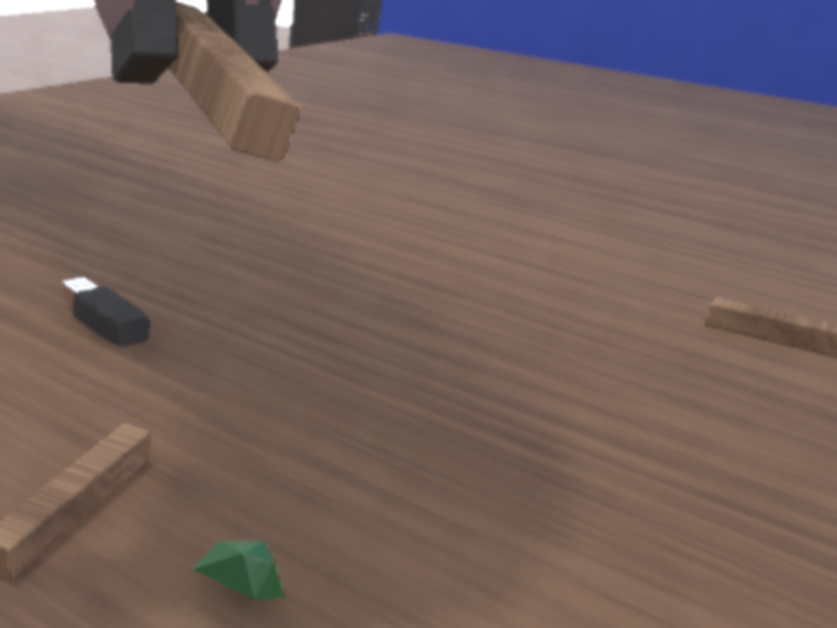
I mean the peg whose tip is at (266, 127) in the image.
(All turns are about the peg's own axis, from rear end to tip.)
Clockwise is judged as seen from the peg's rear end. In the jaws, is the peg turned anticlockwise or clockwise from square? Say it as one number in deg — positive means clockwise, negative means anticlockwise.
-10.5
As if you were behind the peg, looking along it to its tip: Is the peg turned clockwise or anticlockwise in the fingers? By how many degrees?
10.5 degrees anticlockwise
